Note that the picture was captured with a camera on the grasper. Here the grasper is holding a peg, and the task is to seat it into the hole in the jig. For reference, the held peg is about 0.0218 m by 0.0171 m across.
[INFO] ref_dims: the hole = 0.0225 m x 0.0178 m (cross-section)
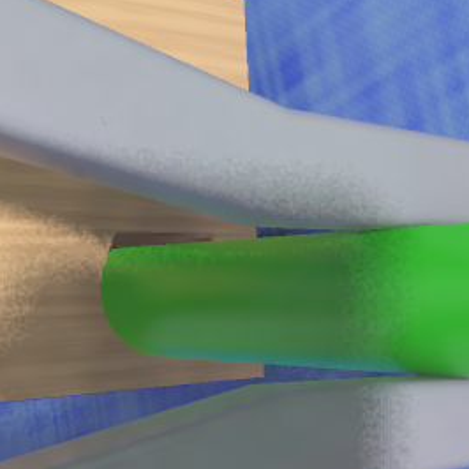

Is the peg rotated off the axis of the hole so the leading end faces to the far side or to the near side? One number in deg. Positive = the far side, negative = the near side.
2
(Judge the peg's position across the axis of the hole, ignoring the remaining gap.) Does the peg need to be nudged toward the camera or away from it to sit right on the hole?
Away from it
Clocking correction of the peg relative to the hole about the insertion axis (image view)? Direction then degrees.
CCW 2 deg
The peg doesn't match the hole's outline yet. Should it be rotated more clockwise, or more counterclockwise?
It should be rotated more counterclockwise.
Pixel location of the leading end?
(163, 288)
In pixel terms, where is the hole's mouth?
(168, 274)
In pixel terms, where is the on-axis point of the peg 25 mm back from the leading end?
(253, 287)
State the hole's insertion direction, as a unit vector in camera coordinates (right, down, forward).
[-0.71, 0.06, 0.71]
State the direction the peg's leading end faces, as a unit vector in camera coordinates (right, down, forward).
[-0.69, 0.01, 0.72]
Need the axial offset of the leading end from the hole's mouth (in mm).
8.1
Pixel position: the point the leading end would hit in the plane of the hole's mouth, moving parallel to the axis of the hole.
(136, 291)
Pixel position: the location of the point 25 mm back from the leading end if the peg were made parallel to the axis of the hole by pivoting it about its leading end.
(256, 278)
